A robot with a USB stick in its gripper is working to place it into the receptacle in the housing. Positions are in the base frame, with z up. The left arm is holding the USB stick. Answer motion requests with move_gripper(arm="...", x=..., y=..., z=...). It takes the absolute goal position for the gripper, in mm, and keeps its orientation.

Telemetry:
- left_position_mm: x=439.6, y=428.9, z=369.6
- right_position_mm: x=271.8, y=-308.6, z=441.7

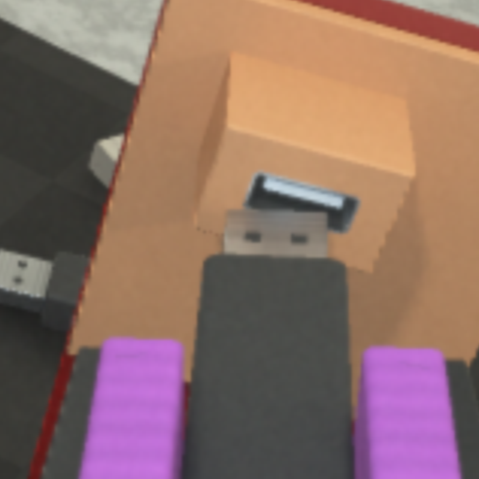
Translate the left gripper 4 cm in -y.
move_gripper(arm="left", x=439.6, y=388.9, z=369.6)
